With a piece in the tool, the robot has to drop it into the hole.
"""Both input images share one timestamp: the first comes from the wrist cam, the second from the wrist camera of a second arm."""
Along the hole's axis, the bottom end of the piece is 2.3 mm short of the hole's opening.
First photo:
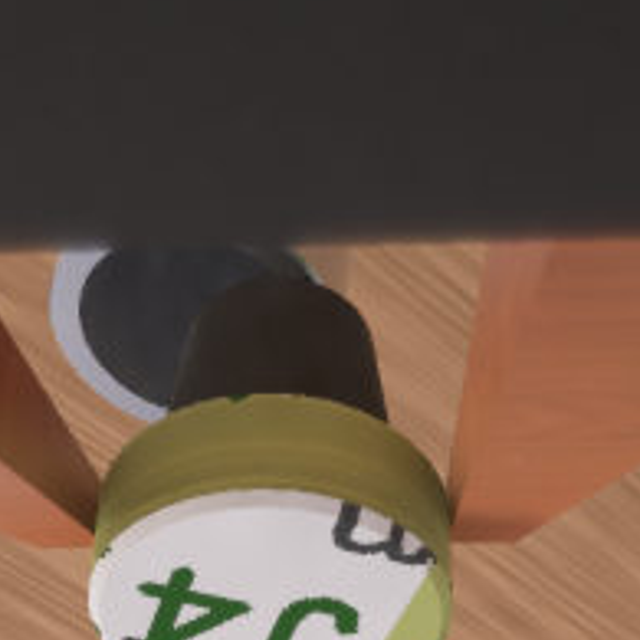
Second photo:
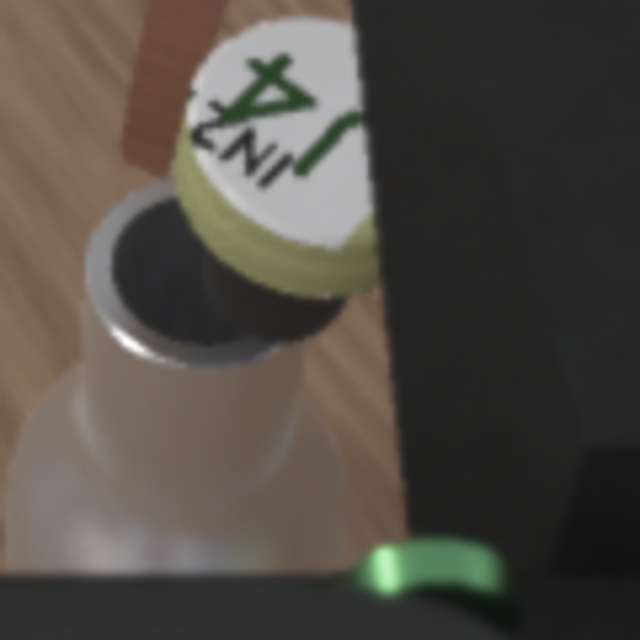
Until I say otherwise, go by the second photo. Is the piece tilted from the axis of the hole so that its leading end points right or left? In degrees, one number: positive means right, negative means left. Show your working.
Leading end at [274, 277]
30 mm back along its center line: [319, 145]
If it were straight, that would be at [295, 131]
The difference has a component of 25.3 px right
At about 8.5 px/mm, that's 25.3 / 8.5 = 3.0 mm
Its tail end leans asin(3.0 / 30) = 6° that way, so its leading end points left
=> -6

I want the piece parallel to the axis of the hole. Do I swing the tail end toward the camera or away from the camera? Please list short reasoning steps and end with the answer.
Leading end at [274, 277]
30 mm back along its center line: [319, 145]
If it were straight, that would be at [295, 131]
The difference has a component of 10.1 px toward the camera
At about 6.57 px/mm, that's 10.1 / 6.57 = 1.5 mm
Its tail end leans asin(1.5 / 30) = 3° that way, so its leading end points away from the camera
=> Away

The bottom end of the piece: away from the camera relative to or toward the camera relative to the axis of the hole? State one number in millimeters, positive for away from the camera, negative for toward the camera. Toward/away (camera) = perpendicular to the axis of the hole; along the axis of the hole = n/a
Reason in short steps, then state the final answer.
The second photo: leading end at [274, 277], hole at [201, 267]
The first photo: leading end at [280, 350], hole at [192, 330]
Let g be the gap along the axis, d the offset away from the second photo's camera, and s the offset to the right in the second photo
s ≈ 9.4 mm
In the second photo it looks -0.1 mm out along the axis: 0.58 g + 0.81 d - 0.02 s = -0.1
In the first photo it looks -0.5 mm out along the axis: 0.67 g - 0.67 d - 0.33 s = -0.5
Solving: g = 2.3 mm, d = -1.6 mm
=> -1.6

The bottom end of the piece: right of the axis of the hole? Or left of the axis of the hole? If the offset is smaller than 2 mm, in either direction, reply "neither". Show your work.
Leading end at [274, 277], hole at [201, 267]
Gap along the axis ≈ 2.3 mm
Pushed straight in, it lands at [272, 288]
Its miss has a component of 73.1 px right
Scale that way ≈ 7.74 px/mm
Offset = 73.1 / 7.74 = 9.4 mm
=> Right
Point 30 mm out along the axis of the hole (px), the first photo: [137, 546]
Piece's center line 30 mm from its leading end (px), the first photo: [272, 581]
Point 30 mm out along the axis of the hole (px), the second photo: [216, 122]
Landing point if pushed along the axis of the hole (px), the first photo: [283, 335]
